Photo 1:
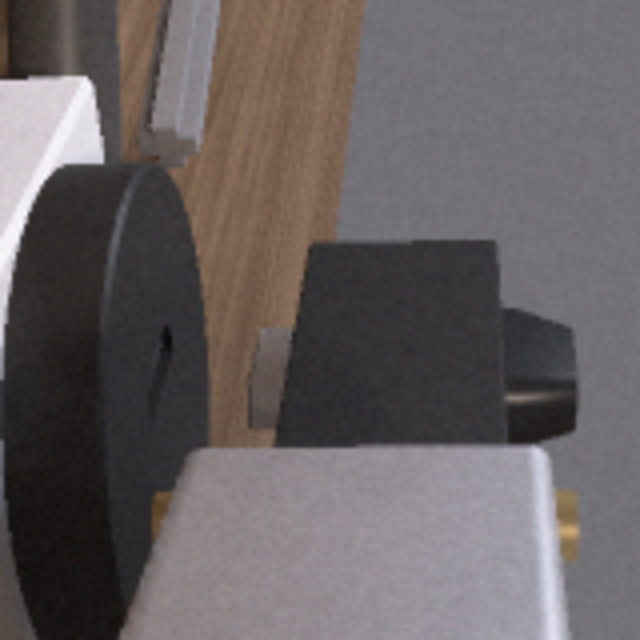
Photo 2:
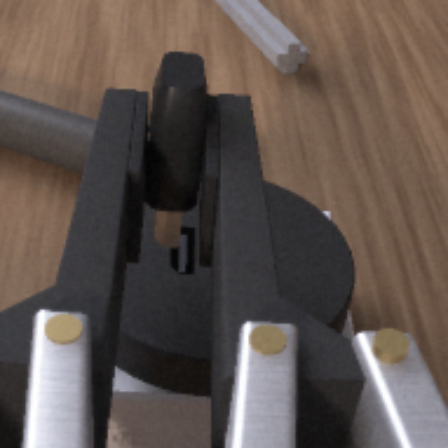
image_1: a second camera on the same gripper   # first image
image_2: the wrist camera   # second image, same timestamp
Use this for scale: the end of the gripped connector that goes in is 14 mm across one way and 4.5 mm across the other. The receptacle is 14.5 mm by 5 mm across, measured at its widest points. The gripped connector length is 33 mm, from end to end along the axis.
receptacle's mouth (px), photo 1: x=160, y=367
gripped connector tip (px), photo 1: x=254, y=372
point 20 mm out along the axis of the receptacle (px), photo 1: x=342, y=365
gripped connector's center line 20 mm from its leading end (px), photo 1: x=448, y=376
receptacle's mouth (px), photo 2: x=182, y=249
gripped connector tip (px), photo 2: x=167, y=223
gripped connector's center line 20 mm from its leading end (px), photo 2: x=176, y=134
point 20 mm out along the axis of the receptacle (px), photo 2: x=188, y=168
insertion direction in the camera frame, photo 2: [-0.02, 0.81, 0.59]
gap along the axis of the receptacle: 11.5 mm
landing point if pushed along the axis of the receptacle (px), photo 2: x=165, y=268
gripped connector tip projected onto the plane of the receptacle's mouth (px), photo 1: x=146, y=373
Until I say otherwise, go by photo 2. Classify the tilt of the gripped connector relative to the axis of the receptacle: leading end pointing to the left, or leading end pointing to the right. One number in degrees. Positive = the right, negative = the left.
-2
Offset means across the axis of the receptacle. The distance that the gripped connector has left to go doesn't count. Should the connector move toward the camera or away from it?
away
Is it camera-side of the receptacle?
Yes.
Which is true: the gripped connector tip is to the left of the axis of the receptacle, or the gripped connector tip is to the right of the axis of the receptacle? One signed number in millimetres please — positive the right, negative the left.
-3.3
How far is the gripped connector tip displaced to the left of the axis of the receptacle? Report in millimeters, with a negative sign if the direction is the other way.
3.3
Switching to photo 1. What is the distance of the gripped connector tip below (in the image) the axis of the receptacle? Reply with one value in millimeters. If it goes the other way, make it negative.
0.6
